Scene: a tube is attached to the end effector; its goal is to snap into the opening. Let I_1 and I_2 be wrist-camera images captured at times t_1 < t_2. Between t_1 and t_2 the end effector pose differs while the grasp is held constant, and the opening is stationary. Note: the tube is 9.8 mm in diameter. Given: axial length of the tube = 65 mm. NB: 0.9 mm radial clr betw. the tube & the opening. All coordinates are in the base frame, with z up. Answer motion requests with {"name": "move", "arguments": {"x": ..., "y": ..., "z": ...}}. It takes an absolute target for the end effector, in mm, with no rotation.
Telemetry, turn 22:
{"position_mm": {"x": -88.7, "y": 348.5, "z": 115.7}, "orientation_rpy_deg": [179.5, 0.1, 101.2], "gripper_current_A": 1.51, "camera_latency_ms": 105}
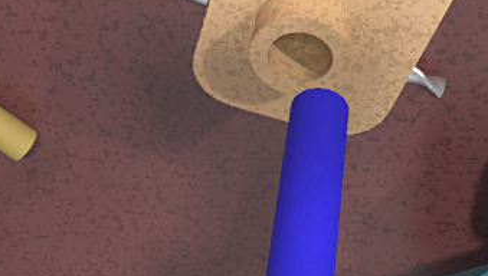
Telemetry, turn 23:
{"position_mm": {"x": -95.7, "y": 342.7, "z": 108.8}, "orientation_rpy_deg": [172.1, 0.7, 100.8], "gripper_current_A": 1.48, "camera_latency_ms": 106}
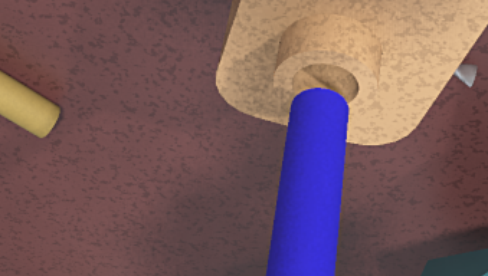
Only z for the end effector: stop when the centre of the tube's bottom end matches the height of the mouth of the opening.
{"name": "move", "arguments": {"x": -95.7, "y": 342.7, "z": 102.0}}
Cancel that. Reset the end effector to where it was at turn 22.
{"name": "move", "arguments": {"x": -88.7, "y": 348.5, "z": 115.7}}
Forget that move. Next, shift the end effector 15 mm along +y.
{"name": "move", "arguments": {"x": -95.7, "y": 357.7, "z": 108.8}}
